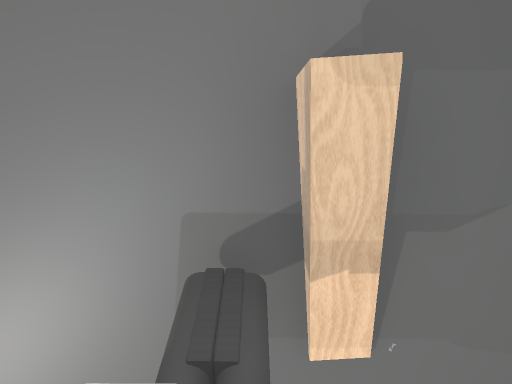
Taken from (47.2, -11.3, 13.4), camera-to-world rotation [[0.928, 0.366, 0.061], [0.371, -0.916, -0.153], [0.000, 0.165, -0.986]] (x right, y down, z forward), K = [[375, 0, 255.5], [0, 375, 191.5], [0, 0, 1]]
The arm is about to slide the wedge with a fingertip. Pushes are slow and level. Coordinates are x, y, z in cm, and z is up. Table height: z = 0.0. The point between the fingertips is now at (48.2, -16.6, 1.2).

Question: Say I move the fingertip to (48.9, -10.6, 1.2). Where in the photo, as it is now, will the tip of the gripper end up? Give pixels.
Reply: (315, 129)

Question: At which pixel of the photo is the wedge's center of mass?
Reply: (340, 189)

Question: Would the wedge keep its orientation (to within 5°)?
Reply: No.
